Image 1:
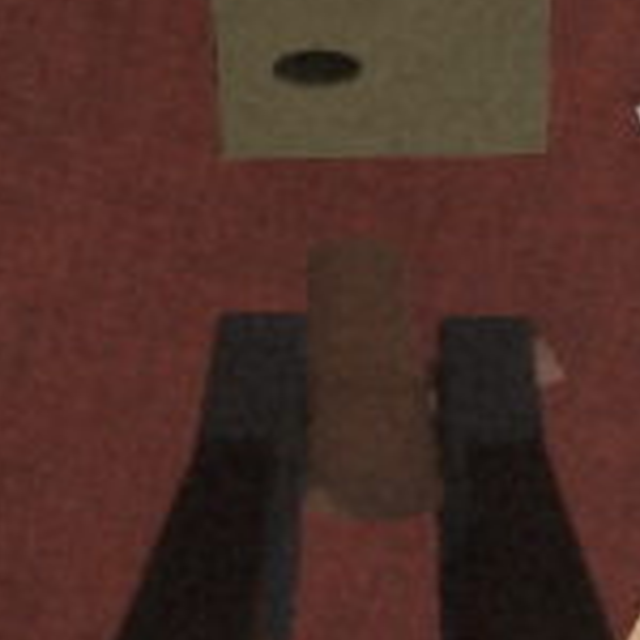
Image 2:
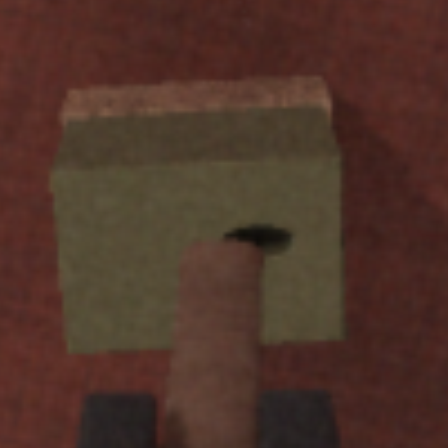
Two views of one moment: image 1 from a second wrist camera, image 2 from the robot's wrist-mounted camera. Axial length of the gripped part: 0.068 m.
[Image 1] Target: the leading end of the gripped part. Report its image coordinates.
(354, 254)

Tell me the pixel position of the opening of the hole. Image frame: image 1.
(315, 69)

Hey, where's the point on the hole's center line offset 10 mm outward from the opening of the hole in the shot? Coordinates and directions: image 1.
(312, 96)

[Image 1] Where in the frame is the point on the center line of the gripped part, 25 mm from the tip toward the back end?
(361, 322)

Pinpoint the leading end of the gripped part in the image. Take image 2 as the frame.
(222, 254)

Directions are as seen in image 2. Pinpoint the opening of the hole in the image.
(257, 243)

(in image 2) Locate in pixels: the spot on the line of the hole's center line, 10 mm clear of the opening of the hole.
(260, 261)

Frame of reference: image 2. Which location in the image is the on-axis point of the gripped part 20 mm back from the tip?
(218, 327)

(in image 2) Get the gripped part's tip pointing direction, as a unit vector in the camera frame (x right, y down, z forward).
[0.06, -0.60, 0.80]

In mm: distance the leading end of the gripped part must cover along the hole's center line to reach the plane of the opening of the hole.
37 mm

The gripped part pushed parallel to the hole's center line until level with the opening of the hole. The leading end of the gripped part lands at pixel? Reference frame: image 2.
(218, 185)

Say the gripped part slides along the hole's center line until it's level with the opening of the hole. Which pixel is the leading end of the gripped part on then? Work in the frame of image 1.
(359, 134)

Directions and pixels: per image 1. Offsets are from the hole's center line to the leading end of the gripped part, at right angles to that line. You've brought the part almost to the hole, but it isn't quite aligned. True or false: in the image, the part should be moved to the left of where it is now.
True

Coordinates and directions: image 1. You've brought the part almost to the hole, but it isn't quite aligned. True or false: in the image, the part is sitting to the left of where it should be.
False

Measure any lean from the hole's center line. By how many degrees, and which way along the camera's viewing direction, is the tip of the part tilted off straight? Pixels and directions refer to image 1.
11.5° away from the camera

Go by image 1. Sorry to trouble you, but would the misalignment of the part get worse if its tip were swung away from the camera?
Yes

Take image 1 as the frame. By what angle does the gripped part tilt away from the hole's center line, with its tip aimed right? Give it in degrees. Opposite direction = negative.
-1.8

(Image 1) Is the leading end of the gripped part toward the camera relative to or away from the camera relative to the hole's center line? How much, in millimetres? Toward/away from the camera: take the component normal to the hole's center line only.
10 mm away

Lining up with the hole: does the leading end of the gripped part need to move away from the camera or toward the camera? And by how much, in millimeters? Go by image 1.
10 mm toward

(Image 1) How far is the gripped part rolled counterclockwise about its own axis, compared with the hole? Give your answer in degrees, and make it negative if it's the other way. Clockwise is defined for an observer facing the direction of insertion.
-2.0

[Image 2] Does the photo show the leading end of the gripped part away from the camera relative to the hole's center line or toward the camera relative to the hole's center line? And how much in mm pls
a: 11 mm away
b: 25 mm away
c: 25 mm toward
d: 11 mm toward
d

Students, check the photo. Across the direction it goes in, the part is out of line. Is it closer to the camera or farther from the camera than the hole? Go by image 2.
Closer
